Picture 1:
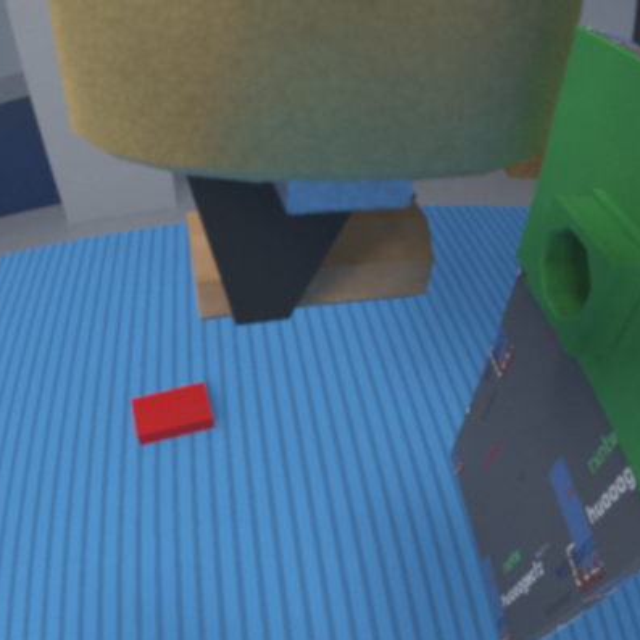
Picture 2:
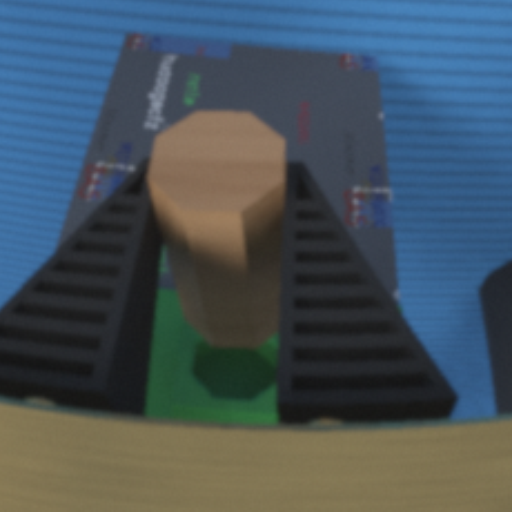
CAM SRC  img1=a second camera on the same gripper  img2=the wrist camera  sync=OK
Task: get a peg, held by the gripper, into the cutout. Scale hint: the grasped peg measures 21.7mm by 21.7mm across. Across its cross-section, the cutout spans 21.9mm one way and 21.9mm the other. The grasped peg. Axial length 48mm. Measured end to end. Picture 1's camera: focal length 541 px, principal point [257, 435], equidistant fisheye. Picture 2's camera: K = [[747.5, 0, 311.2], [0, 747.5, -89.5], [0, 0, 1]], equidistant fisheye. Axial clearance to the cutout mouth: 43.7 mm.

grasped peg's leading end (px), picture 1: [410, 247]
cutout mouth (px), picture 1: [563, 274]
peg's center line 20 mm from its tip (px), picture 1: [324, 253]
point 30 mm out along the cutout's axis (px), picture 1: [459, 274]
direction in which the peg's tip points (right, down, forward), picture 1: [0.98, -0.15, 0.10]
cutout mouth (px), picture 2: [236, 361]
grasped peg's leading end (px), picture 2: [238, 302]
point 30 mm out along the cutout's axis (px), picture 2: [239, 303]
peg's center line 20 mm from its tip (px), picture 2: [230, 251]
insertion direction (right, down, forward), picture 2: [-0.10, 0.88, 0.47]
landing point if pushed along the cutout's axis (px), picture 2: [233, 388]
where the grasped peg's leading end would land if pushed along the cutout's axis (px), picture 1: [573, 248]
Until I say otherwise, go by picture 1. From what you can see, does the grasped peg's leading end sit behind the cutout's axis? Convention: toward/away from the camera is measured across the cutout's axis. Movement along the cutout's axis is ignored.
no
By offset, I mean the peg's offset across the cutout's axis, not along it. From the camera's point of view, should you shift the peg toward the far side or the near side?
The far side
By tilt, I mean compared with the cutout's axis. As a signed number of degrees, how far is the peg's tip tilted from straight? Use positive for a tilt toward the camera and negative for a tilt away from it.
-6.1°
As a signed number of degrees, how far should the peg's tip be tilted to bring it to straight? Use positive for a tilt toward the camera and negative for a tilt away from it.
+6.1°
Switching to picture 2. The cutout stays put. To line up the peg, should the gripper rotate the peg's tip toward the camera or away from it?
Rotate the tip 2.4° toward the camera.
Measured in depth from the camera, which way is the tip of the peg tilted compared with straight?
Away from the camera
